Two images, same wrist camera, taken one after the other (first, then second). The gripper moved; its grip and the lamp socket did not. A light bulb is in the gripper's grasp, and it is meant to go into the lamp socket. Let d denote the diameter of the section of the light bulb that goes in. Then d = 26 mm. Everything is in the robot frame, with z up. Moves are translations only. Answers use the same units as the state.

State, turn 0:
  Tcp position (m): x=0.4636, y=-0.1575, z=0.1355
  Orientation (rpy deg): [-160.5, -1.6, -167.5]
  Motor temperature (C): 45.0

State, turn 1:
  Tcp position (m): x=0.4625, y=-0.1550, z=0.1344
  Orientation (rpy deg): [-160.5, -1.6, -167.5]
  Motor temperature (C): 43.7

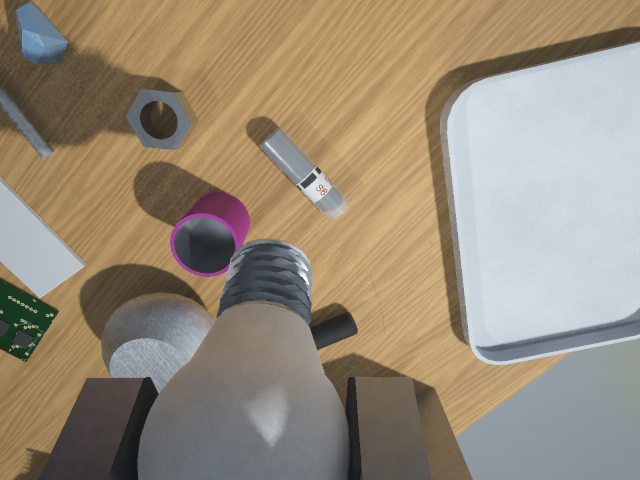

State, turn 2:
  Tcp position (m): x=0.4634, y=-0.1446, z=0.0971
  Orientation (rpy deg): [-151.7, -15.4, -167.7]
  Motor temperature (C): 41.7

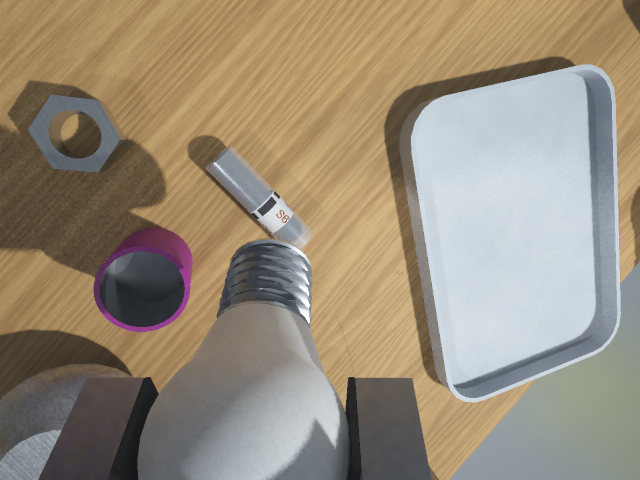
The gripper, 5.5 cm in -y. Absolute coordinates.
x=0.4634, y=-0.1996, z=0.0971
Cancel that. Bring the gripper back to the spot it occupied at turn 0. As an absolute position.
x=0.4636, y=-0.1575, z=0.1355
